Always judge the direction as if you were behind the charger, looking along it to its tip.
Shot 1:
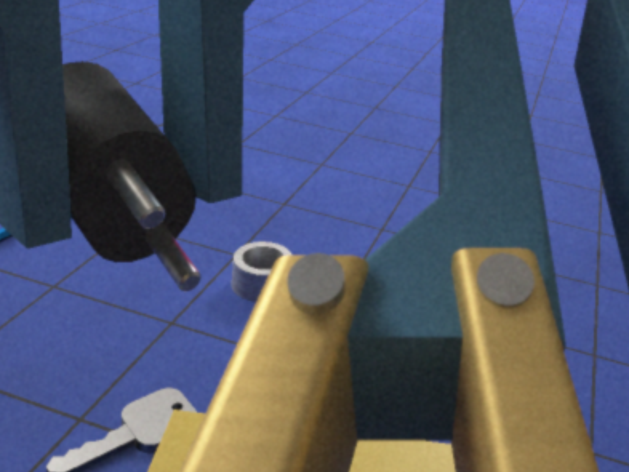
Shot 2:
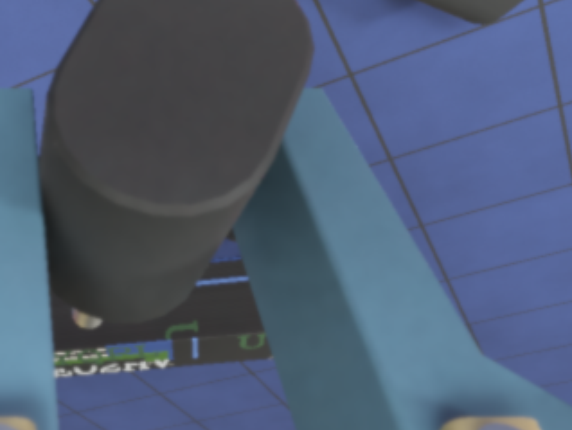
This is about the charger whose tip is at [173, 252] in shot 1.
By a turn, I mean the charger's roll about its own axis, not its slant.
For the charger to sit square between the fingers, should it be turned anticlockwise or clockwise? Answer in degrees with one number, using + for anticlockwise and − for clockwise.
28
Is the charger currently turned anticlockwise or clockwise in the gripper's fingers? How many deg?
28° clockwise
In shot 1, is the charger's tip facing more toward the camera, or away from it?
Toward
